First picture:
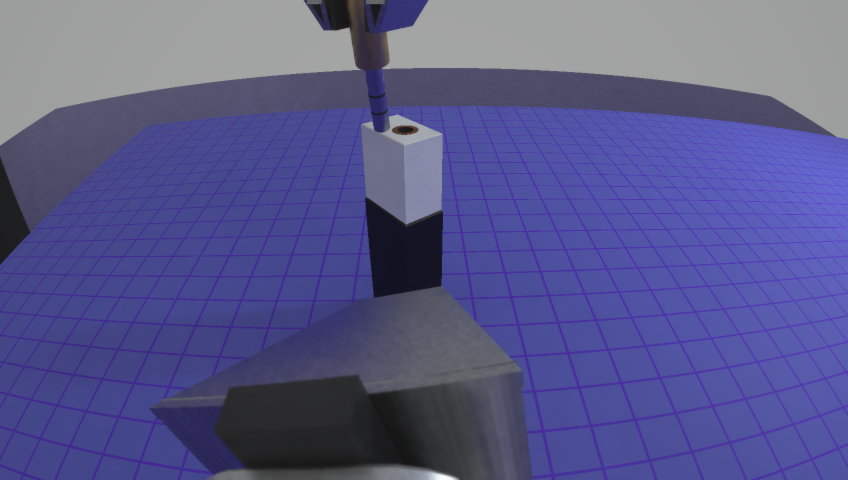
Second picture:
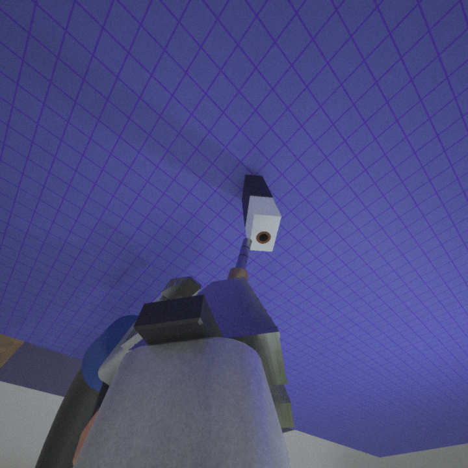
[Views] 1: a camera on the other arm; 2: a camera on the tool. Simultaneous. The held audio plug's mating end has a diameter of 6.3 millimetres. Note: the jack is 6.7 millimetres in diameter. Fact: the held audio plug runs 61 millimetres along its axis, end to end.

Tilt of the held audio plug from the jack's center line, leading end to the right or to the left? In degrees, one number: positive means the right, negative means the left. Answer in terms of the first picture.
4

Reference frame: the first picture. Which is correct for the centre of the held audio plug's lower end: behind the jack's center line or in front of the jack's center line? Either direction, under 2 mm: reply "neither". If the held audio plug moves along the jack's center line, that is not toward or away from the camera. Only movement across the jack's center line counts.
in front

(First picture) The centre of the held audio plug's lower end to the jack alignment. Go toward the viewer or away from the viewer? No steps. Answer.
away

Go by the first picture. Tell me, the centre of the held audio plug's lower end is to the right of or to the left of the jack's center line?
left

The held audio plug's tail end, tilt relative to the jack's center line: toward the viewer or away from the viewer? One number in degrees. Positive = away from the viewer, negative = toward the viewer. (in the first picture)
-17

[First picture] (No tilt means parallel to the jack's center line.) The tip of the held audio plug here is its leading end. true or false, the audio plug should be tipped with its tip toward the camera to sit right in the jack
true
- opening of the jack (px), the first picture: [405, 129]
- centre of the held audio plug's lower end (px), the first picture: [382, 129]
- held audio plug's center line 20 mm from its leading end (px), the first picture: [375, 85]
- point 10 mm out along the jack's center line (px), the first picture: [404, 106]
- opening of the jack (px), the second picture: [263, 237]
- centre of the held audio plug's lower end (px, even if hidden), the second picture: [247, 240]
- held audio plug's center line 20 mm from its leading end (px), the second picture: [242, 261]
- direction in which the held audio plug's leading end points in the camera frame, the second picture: [0.24, -0.66, 0.71]
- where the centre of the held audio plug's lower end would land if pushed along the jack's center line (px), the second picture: [247, 237]
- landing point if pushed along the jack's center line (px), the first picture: [382, 137]

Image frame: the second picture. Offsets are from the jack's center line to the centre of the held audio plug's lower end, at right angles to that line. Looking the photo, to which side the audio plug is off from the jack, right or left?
Left
